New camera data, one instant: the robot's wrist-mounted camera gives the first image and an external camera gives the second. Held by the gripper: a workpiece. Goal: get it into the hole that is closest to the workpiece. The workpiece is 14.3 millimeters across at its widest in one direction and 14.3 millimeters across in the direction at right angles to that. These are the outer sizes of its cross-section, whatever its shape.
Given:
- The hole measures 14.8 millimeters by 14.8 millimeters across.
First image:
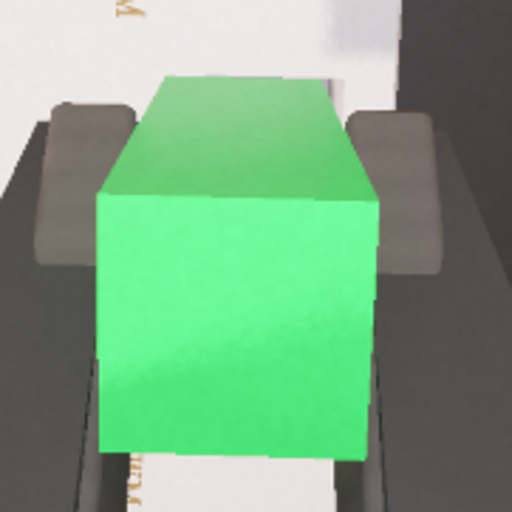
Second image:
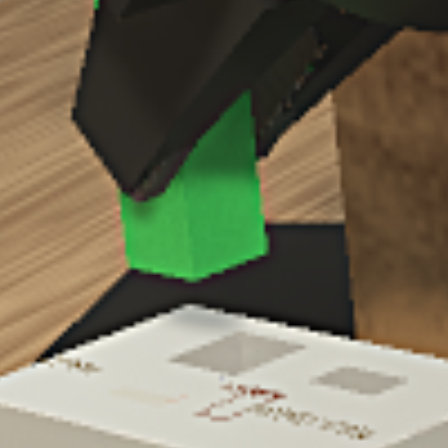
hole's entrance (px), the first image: (273,144)
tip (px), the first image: (241,153)
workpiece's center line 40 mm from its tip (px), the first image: (235,315)
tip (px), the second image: (197,259)
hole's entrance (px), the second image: (237,353)
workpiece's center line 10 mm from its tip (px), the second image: (189,192)
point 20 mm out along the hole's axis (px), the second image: (221,220)
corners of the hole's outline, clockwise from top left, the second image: (165,360), (239,331), (309,346), (234,376)
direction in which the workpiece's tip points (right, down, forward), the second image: [0.12, 0.91, 0.39]
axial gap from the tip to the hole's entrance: 15 mm
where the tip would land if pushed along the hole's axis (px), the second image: (209,357)
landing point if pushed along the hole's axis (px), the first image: (241,123)
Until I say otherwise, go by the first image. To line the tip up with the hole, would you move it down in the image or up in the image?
down
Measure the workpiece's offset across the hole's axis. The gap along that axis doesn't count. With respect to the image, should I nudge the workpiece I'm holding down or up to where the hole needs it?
down
